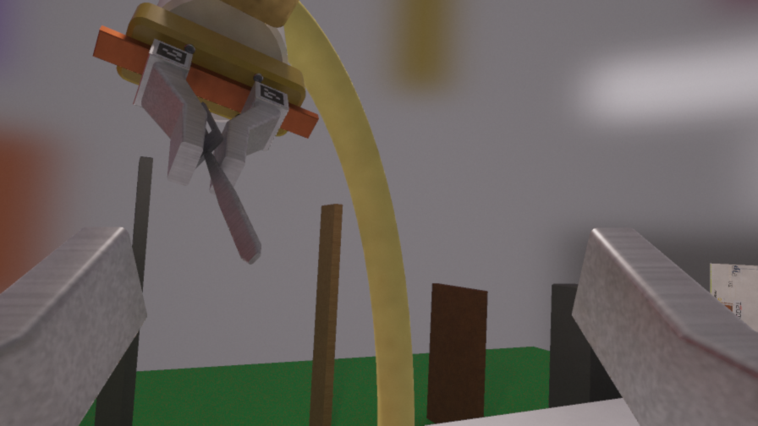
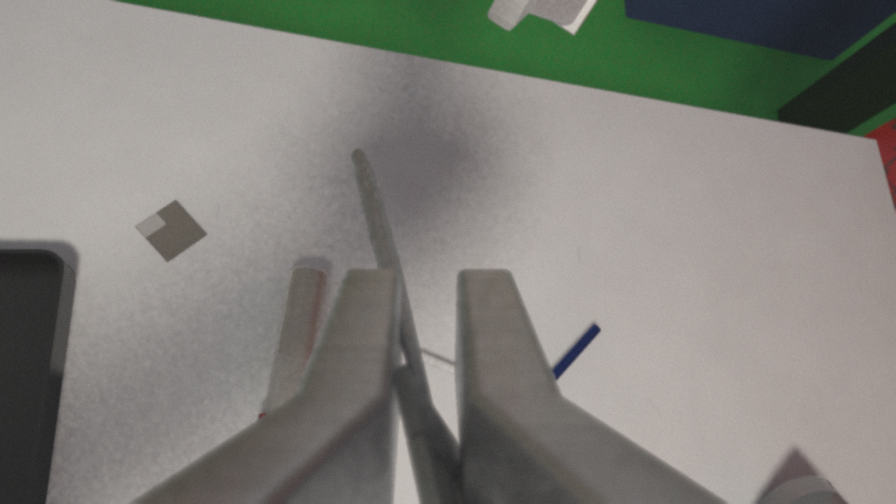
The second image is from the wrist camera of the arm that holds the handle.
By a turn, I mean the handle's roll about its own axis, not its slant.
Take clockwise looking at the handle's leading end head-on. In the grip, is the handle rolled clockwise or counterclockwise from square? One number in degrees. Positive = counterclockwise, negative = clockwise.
-22
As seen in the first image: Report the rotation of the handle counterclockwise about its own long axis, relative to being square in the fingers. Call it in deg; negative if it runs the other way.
-22
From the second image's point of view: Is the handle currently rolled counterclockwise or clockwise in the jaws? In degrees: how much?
22° counterclockwise
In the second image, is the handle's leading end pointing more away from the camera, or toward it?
Away
